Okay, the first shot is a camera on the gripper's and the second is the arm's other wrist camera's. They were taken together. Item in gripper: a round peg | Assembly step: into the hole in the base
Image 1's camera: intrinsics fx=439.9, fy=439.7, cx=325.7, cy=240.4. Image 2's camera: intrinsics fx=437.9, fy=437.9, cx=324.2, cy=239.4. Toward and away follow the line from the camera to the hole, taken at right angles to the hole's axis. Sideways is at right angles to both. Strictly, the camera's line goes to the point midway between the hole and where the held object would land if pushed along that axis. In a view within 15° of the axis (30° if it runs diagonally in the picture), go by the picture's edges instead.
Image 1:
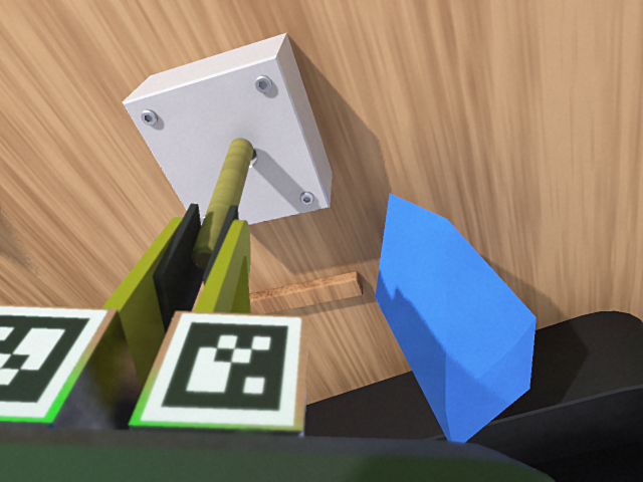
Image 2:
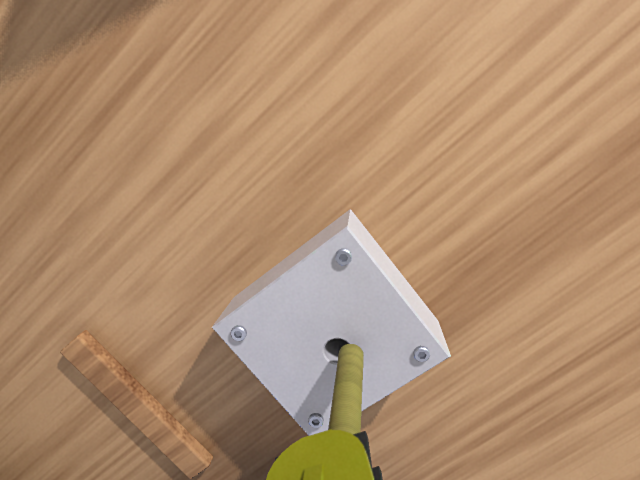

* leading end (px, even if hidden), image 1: x=242, y=147
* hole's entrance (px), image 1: x=243, y=155
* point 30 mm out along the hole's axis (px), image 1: x=218, y=217
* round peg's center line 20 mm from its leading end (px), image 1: x=229, y=188
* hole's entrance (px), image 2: x=337, y=351
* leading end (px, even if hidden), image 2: x=351, y=352
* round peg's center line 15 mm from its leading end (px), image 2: x=348, y=389
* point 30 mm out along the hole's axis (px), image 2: x=328, y=428
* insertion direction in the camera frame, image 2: [0.09, -0.26, 0.96]
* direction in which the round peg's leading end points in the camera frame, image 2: [0.11, -0.31, 0.94]
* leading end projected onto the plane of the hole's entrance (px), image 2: x=351, y=348
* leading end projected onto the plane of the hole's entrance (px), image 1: x=243, y=143

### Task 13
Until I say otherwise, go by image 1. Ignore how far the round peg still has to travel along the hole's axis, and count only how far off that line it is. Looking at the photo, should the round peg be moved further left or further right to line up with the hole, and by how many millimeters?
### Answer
Further right, 1 mm

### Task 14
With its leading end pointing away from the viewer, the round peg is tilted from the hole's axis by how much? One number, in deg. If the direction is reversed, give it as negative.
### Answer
-1

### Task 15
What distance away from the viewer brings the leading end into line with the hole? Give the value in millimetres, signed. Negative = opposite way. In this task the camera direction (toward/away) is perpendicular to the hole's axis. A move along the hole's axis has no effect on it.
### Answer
4

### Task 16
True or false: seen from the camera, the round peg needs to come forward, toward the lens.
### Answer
False

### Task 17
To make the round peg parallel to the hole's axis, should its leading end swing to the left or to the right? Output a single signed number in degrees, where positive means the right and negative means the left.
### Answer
3

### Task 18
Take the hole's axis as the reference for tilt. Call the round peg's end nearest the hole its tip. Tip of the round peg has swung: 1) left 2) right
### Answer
1

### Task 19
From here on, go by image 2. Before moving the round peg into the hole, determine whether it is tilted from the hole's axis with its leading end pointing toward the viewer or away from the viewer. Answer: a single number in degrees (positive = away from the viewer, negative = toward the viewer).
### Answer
-3

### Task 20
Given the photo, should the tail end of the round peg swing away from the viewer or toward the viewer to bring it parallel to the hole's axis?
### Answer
toward

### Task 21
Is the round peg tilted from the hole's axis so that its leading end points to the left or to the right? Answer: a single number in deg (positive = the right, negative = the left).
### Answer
1

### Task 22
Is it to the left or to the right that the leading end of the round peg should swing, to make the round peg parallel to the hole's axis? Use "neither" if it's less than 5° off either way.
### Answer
neither
